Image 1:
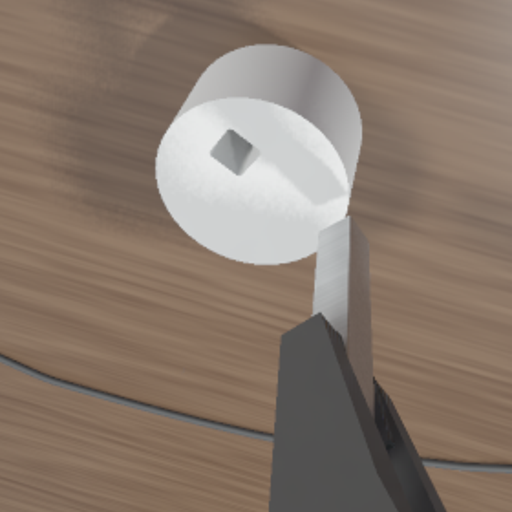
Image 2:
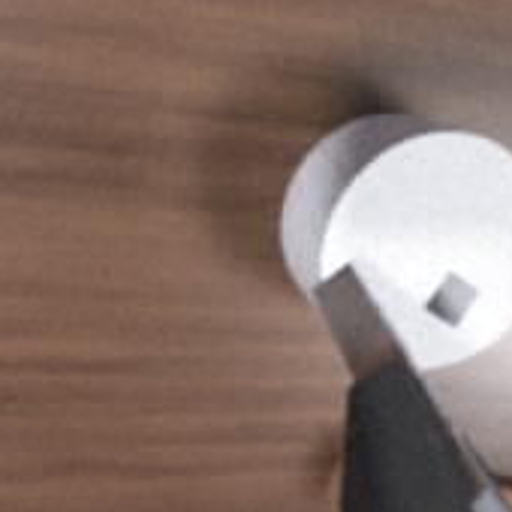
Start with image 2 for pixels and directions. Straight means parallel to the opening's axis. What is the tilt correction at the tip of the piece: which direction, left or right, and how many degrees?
Left, 6°
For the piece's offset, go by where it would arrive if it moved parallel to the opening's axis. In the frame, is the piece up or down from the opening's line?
It's up from the line in the frame.
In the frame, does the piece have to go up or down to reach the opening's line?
It has to go down in the frame.
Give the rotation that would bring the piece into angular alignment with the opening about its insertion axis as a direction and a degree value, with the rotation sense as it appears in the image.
anticlockwise 17 deg
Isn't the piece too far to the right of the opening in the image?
No
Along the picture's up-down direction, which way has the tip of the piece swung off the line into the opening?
Upward
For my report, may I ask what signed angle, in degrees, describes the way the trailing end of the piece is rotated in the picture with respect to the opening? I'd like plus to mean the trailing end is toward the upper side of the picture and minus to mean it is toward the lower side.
-7°
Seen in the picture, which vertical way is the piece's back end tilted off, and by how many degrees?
Down, 7°
